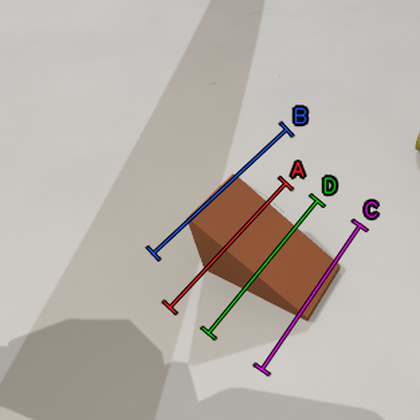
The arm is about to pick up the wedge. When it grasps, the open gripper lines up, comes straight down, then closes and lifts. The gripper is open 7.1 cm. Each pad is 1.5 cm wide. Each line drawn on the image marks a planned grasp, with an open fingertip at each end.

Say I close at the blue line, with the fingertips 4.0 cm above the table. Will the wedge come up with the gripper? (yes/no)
no
